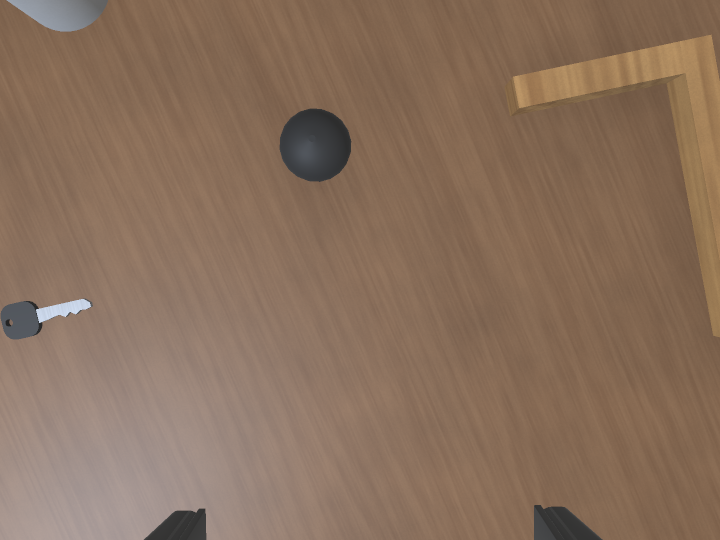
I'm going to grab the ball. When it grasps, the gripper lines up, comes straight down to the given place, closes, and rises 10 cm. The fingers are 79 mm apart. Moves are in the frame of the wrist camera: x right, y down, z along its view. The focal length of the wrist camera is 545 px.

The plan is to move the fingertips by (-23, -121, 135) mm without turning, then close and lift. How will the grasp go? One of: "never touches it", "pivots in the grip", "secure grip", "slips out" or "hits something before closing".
secure grip
